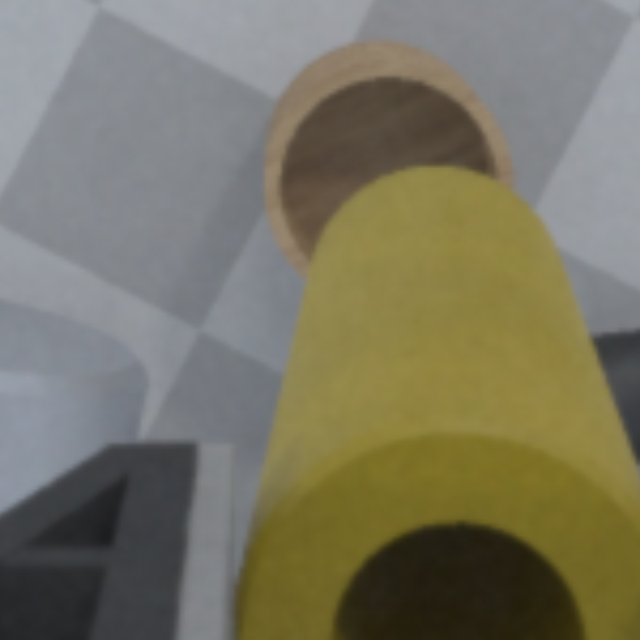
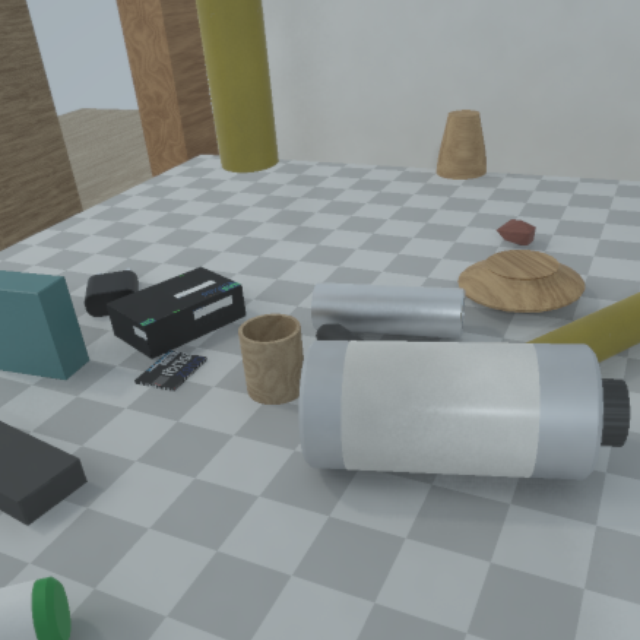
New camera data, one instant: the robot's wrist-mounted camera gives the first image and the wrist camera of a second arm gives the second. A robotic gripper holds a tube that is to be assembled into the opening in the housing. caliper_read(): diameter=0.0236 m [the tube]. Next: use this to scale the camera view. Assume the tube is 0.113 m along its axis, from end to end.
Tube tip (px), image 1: (436,295)
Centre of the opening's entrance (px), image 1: (388,186)
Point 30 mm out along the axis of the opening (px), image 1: (400,220)
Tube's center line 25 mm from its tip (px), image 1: (439,344)
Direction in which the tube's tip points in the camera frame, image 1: [0.05, 0.00, 1.00]
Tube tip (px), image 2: (250,163)
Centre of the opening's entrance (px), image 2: (269,328)
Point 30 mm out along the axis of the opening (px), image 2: (261,268)
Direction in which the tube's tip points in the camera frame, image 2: [0.06, 0.81, 0.59]
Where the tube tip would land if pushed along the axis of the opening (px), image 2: (271,326)
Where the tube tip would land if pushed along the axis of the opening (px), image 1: (399,192)
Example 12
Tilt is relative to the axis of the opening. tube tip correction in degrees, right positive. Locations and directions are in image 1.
-3
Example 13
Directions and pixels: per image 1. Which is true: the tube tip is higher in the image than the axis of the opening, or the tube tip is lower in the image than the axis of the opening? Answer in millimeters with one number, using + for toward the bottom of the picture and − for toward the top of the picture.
1
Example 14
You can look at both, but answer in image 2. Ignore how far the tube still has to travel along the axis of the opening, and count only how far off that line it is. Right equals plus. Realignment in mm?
-1 mm
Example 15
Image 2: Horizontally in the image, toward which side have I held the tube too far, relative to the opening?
The right.
